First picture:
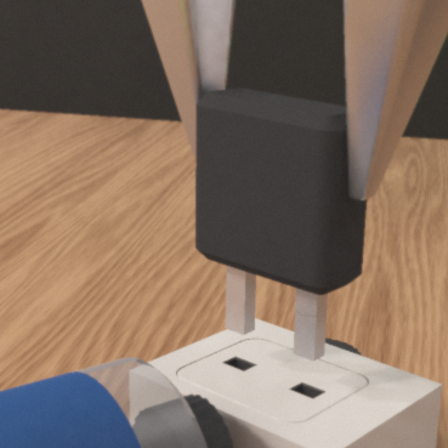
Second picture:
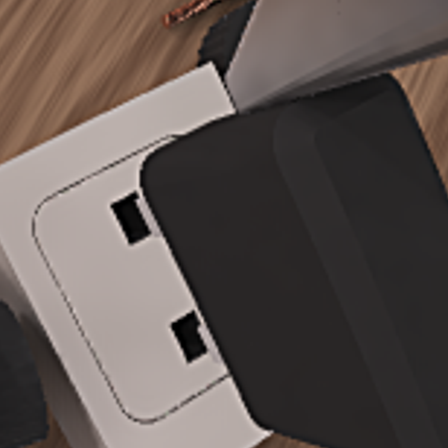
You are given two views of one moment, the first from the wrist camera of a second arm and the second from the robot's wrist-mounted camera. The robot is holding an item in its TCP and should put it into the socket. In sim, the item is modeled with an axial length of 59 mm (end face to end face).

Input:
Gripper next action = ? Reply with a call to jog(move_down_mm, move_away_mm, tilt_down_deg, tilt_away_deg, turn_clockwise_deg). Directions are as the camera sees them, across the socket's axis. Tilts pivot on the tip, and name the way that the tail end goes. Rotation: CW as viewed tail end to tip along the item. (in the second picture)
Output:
jog(0.2, 0.1, 0, 0, 0)
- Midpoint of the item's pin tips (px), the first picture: [273, 342]
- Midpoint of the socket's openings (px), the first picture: [272, 376]
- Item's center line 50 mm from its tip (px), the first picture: [280, 142]
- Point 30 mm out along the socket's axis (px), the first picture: [276, 262]
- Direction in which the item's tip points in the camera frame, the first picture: [-0.05, 0.94, 0.33]
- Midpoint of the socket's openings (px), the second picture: [163, 278]
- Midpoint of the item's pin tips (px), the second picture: [184, 277]
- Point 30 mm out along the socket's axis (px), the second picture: [247, 278]
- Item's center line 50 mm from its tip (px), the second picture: [372, 277]
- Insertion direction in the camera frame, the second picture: [-0.37, 0.00, 0.93]
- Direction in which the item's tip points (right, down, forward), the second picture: [-0.37, 0.00, 0.93]
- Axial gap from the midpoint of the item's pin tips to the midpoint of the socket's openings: 9.1 mm
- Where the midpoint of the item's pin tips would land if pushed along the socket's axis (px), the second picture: [162, 277]
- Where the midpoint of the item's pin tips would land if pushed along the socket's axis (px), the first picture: [272, 376]
